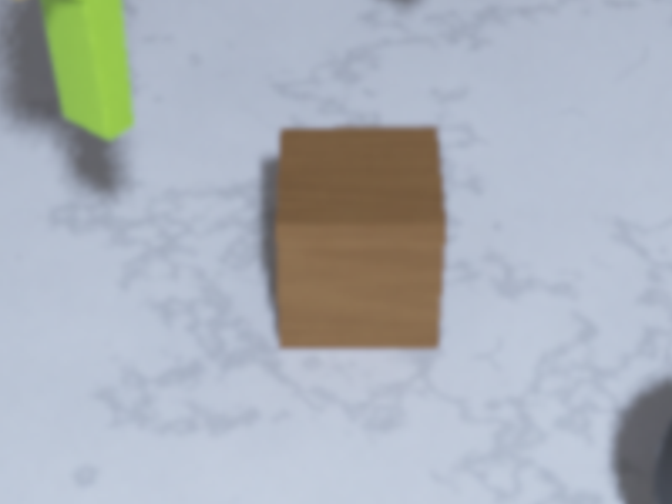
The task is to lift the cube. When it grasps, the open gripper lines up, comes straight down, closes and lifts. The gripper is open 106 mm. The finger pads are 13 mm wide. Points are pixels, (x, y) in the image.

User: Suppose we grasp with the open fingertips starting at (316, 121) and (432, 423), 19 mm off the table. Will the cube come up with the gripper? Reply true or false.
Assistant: true
